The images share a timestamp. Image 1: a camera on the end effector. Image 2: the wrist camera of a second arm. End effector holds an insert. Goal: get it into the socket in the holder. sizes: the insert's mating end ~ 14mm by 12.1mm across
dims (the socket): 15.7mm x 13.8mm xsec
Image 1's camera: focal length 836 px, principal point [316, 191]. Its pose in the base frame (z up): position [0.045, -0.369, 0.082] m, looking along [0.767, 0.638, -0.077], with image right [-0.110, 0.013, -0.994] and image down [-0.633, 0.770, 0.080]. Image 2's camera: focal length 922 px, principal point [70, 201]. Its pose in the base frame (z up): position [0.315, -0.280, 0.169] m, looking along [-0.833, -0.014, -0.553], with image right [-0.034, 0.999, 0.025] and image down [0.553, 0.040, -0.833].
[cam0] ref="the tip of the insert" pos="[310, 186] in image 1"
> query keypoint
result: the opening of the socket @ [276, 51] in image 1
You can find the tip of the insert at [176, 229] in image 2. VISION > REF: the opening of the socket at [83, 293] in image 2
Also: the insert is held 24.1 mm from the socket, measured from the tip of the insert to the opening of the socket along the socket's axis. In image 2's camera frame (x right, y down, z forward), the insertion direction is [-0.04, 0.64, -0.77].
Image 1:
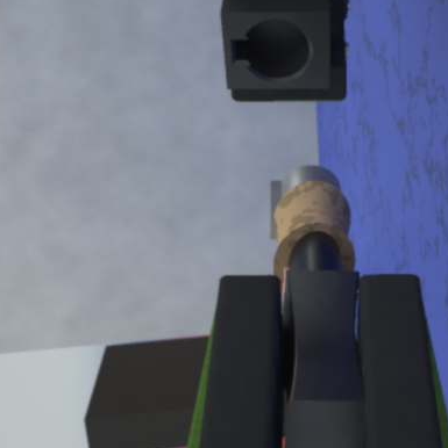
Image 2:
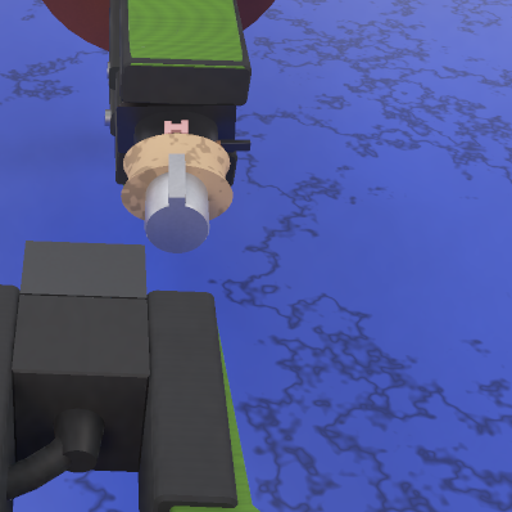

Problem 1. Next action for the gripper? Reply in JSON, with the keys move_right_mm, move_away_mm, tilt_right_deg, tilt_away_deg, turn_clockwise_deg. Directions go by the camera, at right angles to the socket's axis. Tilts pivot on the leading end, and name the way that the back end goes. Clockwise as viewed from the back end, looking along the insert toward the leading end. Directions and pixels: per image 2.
{"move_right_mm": -16.4, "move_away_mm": -8.2, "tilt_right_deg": -3, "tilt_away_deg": -2, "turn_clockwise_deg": -5}
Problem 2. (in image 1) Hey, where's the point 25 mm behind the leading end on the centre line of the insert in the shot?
[315, 280]
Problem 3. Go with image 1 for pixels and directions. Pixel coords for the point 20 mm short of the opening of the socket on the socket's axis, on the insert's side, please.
[272, 104]
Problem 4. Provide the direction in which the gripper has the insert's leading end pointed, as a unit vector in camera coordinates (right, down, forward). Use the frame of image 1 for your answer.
[-0.04, -0.67, 0.74]
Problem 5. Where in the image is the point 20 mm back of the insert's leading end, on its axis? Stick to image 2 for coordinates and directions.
[176, 167]
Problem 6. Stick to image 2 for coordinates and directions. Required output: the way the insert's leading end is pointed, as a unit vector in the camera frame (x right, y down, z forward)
[-0.09, 0.61, -0.79]
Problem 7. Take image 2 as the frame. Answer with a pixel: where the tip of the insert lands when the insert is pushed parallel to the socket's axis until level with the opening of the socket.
[184, 326]
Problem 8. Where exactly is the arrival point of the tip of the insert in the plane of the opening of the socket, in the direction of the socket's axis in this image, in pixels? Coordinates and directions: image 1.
[310, 118]
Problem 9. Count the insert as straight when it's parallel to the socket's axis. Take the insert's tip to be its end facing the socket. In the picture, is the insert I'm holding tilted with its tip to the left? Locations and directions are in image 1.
Yes
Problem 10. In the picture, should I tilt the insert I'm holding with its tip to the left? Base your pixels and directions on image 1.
No
